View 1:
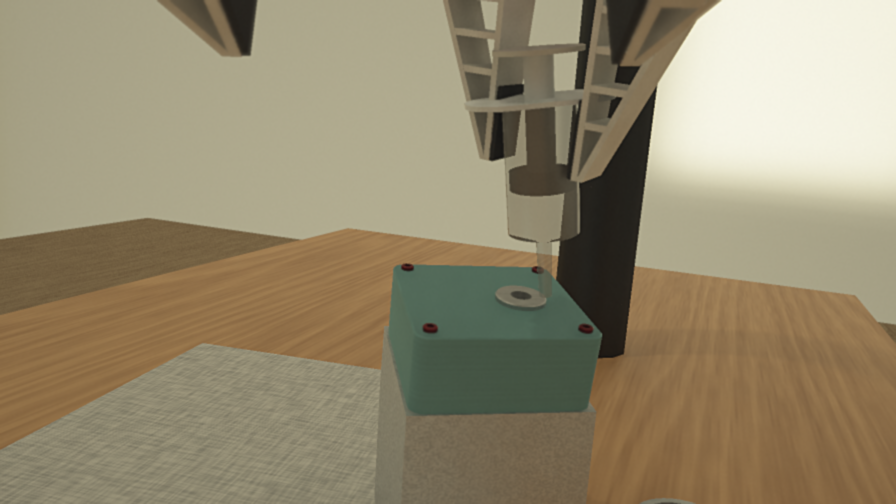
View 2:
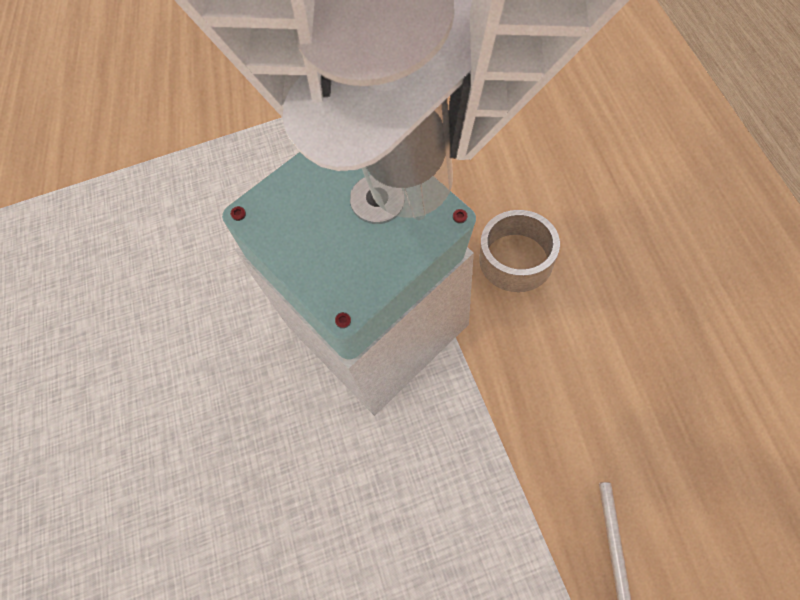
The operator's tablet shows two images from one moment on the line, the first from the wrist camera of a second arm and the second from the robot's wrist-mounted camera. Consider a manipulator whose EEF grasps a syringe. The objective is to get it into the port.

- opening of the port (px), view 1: (520, 295)
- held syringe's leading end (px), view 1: (545, 295)
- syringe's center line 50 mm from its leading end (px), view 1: (541, 150)
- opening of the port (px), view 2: (377, 197)
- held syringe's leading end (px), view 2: (419, 214)
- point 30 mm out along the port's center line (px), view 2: (374, 142)
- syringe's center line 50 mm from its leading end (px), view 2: (397, 120)
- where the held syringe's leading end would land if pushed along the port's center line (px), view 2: (417, 225)
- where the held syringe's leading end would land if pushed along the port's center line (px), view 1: (542, 316)

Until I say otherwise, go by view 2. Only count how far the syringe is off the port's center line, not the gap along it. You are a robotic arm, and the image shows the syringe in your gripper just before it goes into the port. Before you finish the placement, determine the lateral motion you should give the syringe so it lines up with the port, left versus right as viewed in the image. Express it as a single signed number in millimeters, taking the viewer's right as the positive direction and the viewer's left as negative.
-14.2 mm

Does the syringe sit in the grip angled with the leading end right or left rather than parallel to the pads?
right

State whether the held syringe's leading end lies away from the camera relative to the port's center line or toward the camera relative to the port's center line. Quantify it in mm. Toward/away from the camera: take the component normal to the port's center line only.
toward, 10.6 mm

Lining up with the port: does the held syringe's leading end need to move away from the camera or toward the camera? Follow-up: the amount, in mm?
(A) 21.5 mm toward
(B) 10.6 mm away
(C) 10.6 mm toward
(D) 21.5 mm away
B

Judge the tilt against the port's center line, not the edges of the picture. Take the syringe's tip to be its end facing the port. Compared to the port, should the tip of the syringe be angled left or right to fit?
Left.

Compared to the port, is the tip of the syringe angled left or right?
Right.

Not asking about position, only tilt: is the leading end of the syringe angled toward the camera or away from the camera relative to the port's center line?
away

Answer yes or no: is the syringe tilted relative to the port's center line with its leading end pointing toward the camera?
no

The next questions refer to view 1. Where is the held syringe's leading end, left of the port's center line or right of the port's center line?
right
